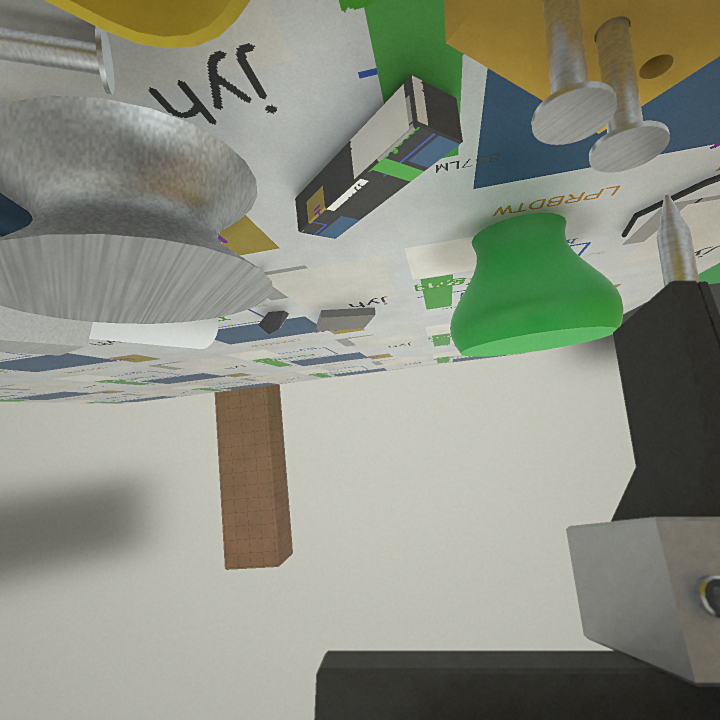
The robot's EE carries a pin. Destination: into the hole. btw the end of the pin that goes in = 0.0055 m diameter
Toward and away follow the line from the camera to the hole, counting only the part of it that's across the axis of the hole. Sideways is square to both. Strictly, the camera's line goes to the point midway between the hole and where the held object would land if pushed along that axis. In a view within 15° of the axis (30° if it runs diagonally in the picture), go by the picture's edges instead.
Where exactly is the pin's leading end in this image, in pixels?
(666,195)
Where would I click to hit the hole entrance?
(655,67)
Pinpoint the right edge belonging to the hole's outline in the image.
(673,59)
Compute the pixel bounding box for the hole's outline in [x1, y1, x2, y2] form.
[639, 54, 673, 79]
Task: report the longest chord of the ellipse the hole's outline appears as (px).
38 px
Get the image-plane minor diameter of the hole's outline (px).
19 px
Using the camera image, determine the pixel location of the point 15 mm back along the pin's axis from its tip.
(678,267)
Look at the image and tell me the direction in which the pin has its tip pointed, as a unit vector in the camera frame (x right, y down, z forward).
[-0.03, -0.98, 0.18]
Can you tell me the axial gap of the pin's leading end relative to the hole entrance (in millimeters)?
26.3 mm
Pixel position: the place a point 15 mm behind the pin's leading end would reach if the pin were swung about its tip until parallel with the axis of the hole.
(677,266)
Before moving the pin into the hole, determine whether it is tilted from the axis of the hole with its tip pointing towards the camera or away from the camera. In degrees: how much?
towards, 2°
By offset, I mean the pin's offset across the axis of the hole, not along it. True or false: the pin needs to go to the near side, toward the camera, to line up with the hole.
True
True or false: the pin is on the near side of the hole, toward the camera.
False
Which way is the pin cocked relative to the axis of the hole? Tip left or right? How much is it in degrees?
left, 1°
